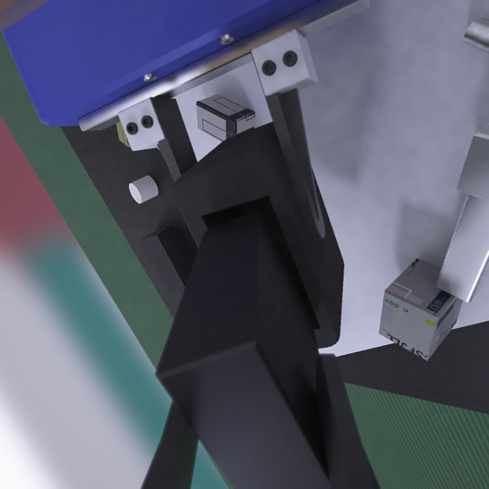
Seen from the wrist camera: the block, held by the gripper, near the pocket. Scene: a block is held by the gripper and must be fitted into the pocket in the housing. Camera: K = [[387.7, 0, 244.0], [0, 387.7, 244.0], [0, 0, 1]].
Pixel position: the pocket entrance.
[263, 274]

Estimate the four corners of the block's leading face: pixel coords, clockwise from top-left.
[208, 231], [257, 210], [310, 323], [265, 339]

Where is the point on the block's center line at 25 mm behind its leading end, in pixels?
[261, 315]

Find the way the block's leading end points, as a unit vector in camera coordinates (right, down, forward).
[0.04, -0.41, 0.91]

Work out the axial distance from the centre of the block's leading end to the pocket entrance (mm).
3.6

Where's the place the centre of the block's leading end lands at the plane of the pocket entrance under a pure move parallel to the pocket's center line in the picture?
[263, 275]

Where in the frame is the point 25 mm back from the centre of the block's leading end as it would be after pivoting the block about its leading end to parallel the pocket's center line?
[246, 318]

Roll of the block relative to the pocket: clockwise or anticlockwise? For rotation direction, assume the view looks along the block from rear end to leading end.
anticlockwise

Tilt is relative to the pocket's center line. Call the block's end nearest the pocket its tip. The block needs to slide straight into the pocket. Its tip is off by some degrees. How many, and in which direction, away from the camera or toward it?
8.1 degrees, away from the camera.

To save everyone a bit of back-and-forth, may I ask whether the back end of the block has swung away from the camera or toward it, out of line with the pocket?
Toward

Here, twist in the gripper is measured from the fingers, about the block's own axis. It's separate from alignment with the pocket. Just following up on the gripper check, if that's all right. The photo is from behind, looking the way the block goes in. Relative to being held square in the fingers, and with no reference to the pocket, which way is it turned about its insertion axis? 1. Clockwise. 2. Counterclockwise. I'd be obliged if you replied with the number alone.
2

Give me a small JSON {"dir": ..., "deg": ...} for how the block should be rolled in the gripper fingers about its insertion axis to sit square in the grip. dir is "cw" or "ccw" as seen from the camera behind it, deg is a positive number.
{"dir": "cw", "deg": 23.8}

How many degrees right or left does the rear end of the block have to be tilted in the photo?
10.3° left.

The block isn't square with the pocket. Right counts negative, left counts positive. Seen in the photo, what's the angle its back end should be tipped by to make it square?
10.3°

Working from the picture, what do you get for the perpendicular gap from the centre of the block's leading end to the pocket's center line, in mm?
0.4
